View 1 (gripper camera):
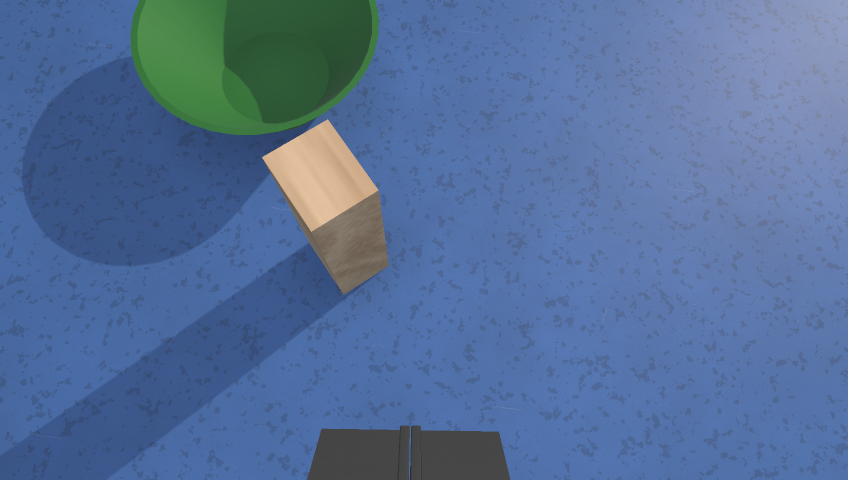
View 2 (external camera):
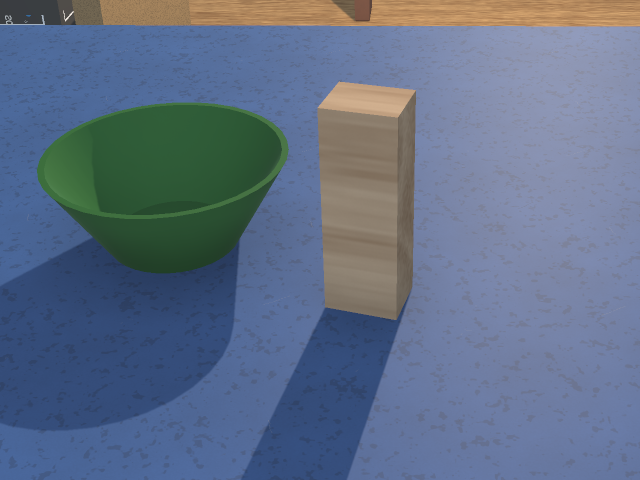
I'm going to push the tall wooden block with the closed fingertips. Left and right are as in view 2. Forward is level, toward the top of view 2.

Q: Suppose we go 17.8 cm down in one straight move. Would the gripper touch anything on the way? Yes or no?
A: No
